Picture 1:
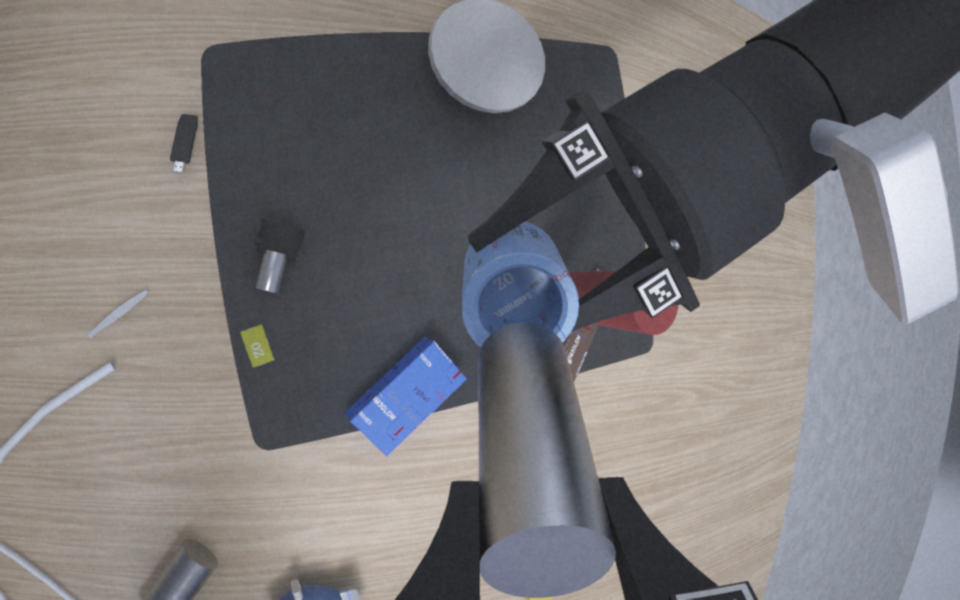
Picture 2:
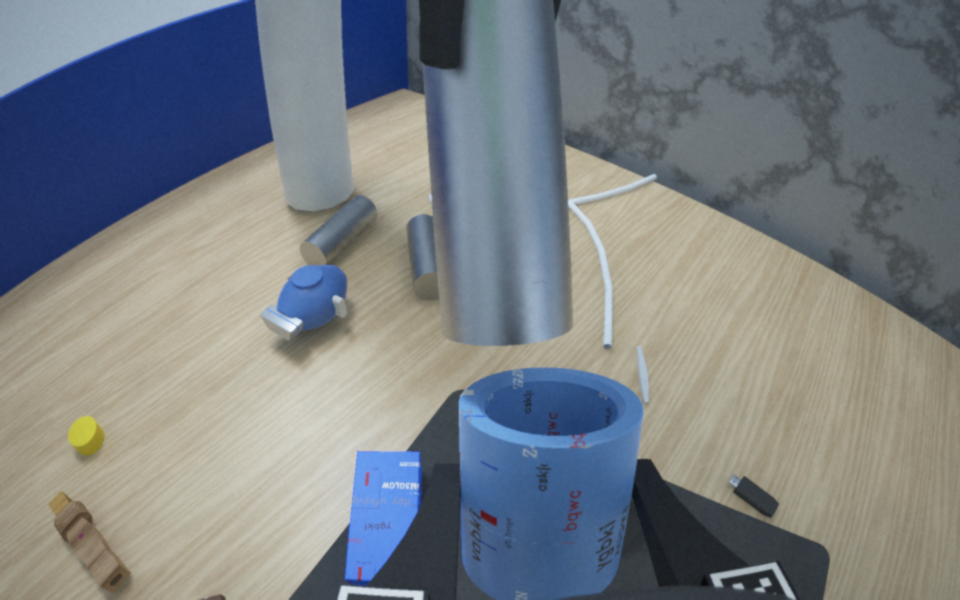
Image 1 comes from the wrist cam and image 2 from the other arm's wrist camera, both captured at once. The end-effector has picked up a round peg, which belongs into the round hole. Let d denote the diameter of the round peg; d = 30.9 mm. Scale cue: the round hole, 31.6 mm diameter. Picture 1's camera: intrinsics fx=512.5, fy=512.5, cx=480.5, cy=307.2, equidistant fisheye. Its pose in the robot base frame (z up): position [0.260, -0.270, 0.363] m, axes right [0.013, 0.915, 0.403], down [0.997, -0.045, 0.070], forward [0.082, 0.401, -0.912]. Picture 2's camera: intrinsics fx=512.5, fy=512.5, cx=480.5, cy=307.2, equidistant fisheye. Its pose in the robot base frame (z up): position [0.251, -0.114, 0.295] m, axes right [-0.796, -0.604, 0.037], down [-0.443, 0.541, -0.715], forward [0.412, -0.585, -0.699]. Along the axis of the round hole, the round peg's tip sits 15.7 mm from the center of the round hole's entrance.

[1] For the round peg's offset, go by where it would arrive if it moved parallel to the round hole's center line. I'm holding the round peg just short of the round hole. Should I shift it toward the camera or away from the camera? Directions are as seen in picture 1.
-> I should shift it toward the camera.
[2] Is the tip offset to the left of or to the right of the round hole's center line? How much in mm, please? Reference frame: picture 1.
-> Left, 2.7 mm
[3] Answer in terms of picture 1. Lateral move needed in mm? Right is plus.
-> 2.7 mm
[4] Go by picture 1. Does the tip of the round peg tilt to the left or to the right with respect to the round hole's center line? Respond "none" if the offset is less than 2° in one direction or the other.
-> none
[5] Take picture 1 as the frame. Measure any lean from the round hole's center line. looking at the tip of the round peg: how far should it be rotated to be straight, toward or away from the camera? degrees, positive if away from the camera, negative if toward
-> +4°
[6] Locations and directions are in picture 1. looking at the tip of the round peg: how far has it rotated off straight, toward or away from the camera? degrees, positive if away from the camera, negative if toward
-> -4°
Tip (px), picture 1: [522, 360]
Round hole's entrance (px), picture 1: [520, 309]
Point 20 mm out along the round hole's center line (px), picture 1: [525, 334]
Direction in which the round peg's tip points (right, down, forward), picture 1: [-0.01, -0.47, 0.88]
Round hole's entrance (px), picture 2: [551, 400]
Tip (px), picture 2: [507, 327]
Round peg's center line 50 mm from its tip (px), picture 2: [494, 112]
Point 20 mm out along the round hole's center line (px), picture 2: [555, 317]
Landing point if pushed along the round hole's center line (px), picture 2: [506, 388]
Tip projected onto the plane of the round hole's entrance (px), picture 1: [518, 339]
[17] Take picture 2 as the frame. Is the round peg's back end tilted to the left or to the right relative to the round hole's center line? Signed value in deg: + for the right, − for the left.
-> -4
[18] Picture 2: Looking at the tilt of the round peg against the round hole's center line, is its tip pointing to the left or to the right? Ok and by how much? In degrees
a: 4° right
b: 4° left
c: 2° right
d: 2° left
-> a
